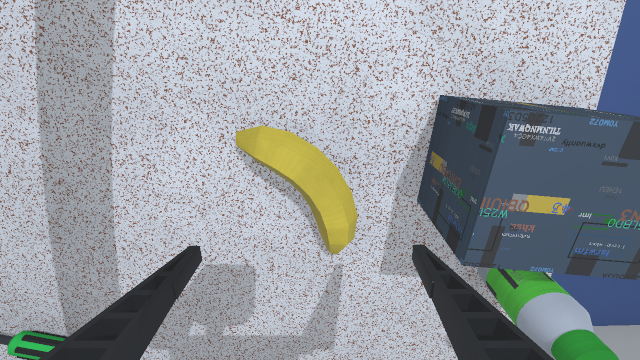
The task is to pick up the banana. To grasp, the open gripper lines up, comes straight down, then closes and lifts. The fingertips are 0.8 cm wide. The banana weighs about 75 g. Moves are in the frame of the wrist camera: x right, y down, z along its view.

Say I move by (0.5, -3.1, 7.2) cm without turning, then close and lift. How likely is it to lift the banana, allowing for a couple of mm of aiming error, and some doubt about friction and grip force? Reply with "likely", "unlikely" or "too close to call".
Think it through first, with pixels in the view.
Open fingertips: (246, 186) and (387, 185)
Their height above the table: 2.0 cm
Way in: clear.
The fingers overlap it by 1.0 cm from their tips.
They meet a corner or a slope.
That's too steep for friction to hold.
Answer: unlikely

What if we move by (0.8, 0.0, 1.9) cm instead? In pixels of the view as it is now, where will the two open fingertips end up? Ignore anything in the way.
(230, 244) and (416, 243)

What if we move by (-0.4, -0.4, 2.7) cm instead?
(213, 235) and (391, 234)

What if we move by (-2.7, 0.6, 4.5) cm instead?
(186, 245) and (347, 244)

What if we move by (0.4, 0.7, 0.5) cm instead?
(213, 263) and (417, 262)
